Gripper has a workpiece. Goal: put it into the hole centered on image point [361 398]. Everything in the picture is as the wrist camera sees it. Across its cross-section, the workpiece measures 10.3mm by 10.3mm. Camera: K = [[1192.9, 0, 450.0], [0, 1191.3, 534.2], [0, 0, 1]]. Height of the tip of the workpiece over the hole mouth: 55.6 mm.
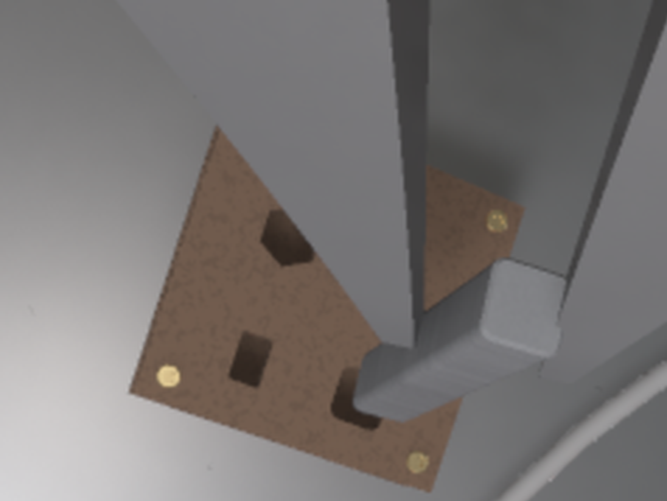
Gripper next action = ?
Swing the workpiece's rear end 8 deg down in the image, pivoting on its tip. Roll it 4 deg clockwise, as seen from its rear end. Shift the workpiece 9.0 mm right and 2.0 mm down in the image. Then slide it straight in.
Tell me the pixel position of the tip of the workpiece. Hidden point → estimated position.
(386,387)
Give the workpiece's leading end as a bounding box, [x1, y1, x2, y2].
[353, 353, 417, 421]
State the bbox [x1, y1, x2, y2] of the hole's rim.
[327, 363, 394, 433]
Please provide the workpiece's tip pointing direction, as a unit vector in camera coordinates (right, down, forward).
[-0.31, 0.03, 0.95]
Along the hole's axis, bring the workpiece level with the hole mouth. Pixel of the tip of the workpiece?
(320,389)
